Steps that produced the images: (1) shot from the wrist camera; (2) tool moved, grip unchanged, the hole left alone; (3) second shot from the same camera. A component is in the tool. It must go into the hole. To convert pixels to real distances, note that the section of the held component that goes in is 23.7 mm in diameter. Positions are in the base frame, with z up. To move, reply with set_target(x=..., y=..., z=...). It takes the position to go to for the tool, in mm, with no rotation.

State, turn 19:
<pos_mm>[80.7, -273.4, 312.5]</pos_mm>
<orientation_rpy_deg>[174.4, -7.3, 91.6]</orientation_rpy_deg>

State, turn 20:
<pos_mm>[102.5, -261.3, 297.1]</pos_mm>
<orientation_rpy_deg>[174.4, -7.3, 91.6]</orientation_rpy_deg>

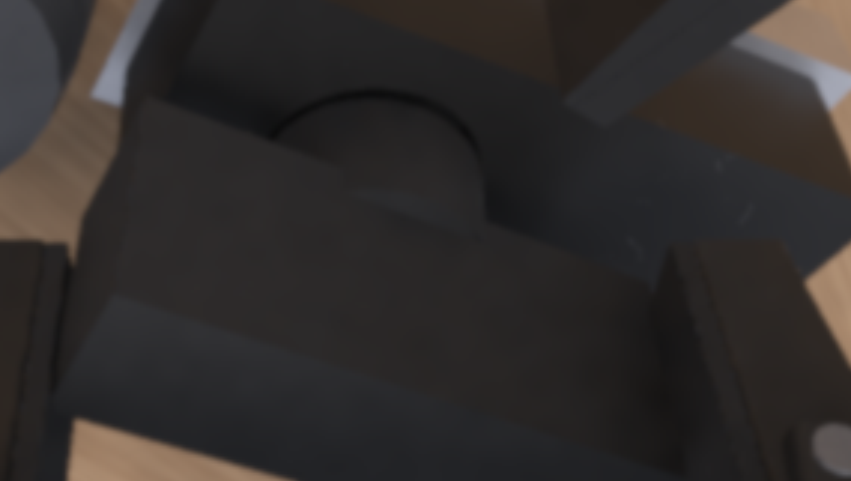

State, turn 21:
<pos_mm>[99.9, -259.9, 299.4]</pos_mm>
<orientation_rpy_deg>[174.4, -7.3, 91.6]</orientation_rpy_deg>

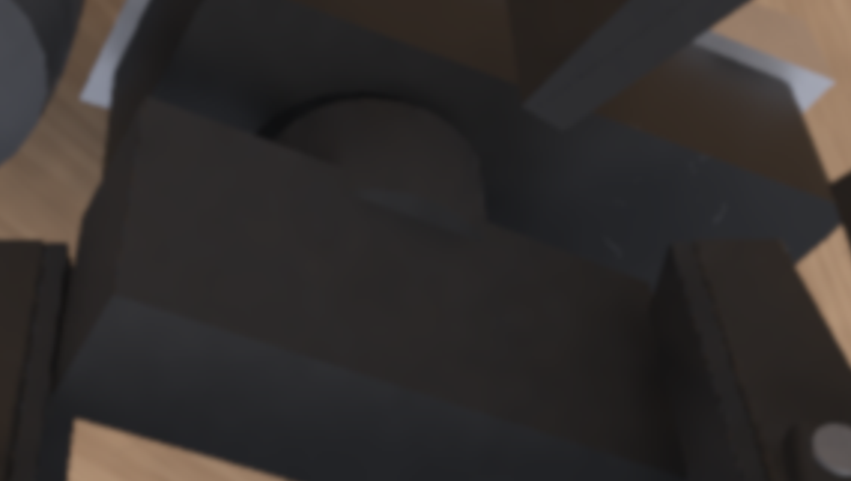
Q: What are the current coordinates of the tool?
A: [99.9, -259.9, 299.4]
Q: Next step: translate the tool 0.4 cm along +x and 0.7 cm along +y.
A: set_target(x=103.9, y=-252.9, z=299.4)
